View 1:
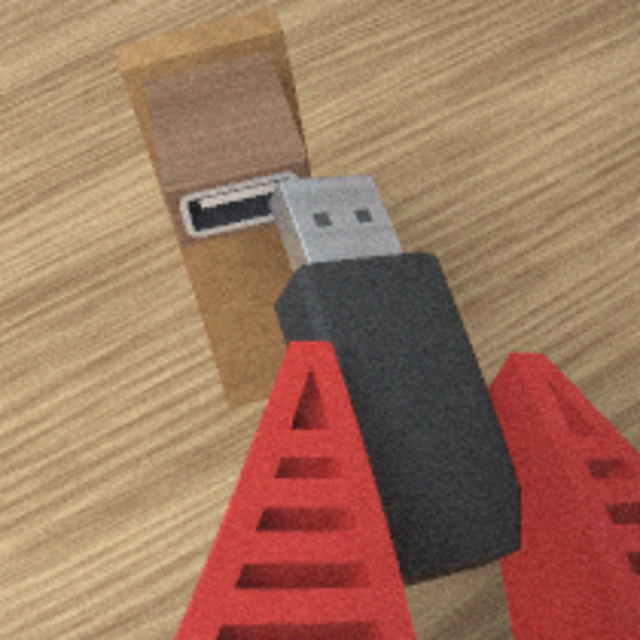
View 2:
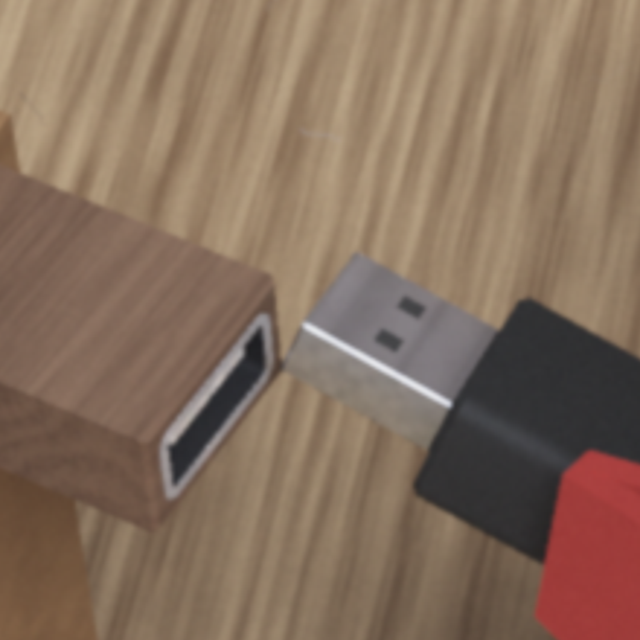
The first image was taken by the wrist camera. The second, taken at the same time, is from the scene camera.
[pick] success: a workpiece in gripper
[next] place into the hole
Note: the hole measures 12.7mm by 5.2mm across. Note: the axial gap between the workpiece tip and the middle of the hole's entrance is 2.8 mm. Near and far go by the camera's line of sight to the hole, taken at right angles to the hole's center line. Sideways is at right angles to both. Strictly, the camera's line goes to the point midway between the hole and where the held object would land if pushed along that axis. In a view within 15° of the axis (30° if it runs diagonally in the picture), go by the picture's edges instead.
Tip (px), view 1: [319, 187]
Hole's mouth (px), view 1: [241, 205]
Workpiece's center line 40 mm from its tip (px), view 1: [435, 524]
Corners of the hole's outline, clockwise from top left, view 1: [185, 201], [290, 176], [296, 209], [194, 232]
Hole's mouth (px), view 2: [217, 405]
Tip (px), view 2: [317, 309]
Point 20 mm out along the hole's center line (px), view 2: [466, 509]
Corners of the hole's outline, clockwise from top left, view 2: [262, 321], [266, 370], [172, 490], [166, 442]
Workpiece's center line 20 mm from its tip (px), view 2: [565, 445]
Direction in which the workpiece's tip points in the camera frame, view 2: [-0.88, -0.48, -0.04]
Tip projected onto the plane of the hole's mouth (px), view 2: [283, 295]
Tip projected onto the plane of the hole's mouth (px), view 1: [314, 172]

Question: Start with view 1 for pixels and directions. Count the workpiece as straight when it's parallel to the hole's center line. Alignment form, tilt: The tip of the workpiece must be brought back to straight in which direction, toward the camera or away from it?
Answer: The tip must be brought back 18° away from the camera.

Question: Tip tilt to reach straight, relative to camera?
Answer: 18° away from the camera.

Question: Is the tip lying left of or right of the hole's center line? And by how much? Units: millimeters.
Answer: Right, 9.4 mm

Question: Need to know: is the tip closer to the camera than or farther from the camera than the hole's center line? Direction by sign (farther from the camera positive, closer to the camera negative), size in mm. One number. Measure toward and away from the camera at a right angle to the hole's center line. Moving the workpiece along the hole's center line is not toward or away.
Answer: -1.9

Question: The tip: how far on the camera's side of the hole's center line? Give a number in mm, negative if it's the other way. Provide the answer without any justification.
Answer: +1.9

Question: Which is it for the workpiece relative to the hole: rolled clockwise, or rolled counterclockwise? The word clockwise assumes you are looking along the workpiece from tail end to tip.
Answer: Clockwise

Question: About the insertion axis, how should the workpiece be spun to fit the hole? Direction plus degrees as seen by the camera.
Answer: CCW 22°

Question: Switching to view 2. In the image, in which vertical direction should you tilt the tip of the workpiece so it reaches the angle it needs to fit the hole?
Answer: Down

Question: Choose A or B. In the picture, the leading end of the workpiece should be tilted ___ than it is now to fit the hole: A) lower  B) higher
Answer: A

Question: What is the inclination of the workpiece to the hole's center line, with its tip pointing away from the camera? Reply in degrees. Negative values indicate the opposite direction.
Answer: -17

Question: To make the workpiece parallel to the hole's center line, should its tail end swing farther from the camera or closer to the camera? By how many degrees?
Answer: Closer, 17°
